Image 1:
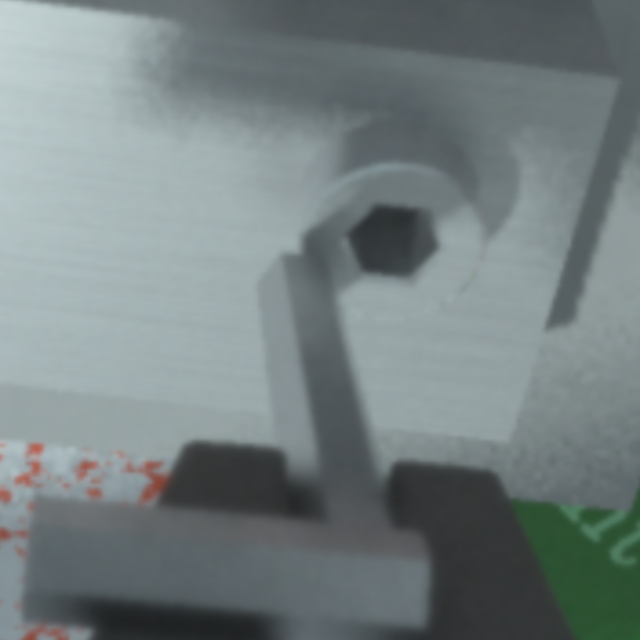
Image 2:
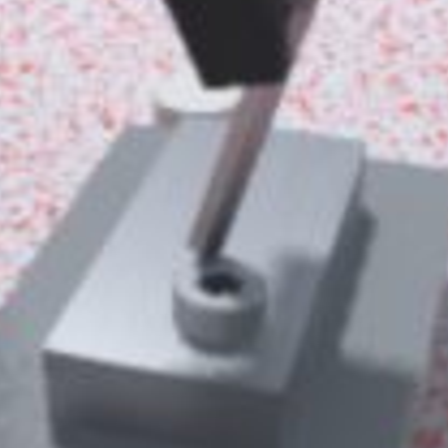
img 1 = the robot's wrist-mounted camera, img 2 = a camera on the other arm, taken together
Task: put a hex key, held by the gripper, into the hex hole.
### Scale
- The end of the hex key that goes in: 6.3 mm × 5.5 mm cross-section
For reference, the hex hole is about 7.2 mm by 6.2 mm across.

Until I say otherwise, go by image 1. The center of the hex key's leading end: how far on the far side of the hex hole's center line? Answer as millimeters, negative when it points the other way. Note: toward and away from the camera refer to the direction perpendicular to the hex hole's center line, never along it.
+2.5

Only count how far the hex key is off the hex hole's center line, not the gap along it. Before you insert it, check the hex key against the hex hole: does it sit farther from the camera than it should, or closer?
Farther

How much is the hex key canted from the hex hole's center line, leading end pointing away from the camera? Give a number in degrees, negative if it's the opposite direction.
+16

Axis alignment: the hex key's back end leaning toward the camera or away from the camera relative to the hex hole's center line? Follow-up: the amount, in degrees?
16° toward

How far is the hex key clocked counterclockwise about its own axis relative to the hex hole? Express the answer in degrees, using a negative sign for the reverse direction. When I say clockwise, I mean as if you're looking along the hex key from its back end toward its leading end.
+1

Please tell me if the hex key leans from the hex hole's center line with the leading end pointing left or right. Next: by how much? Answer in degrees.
4° left

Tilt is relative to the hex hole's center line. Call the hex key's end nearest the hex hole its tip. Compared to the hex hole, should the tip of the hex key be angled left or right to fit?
Right.

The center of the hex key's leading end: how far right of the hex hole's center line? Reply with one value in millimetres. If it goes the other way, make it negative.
-7.5

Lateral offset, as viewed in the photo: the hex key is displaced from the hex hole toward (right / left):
Left
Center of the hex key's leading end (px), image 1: (296, 286)
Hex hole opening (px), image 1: (393, 245)
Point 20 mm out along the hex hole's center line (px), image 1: (414, 415)
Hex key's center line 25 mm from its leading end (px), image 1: (321, 416)
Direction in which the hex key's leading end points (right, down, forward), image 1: [-0.02, -0.32, 0.95]
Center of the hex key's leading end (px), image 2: (204, 248)
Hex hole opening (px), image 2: (219, 281)
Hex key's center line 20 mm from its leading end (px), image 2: (244, 143)
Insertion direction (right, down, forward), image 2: [-0.03, 0.88, 0.47]
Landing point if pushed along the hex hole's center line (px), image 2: (204, 252)
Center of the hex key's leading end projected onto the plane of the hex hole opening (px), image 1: (296, 280)

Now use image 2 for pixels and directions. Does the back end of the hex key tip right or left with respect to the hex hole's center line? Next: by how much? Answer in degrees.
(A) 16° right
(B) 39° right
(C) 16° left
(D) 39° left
A
